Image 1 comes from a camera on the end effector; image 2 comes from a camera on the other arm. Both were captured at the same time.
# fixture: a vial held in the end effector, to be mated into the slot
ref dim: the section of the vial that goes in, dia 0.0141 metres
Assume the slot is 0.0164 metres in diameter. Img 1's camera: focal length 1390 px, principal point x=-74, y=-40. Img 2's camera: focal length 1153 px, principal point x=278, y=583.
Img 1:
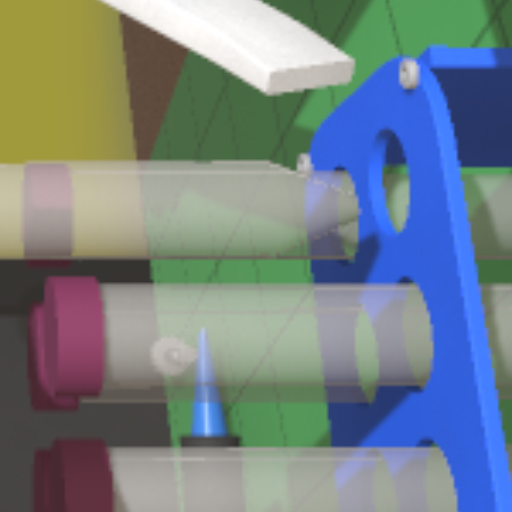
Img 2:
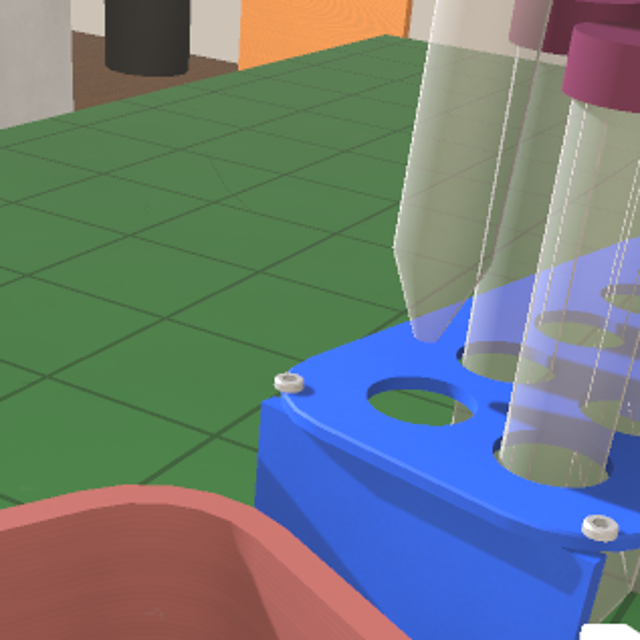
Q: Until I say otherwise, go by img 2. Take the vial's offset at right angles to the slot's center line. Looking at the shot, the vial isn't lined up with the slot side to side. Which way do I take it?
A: Right
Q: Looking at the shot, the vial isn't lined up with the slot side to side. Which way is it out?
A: Left
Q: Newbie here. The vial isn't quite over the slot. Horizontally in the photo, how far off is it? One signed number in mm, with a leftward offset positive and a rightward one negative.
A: +0.8 mm
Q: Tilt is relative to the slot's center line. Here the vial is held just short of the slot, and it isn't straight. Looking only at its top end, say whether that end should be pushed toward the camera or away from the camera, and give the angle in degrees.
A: Away from the camera, 2.0°
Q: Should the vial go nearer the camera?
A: Yes
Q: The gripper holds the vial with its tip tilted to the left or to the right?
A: The tip is tilted to the left.
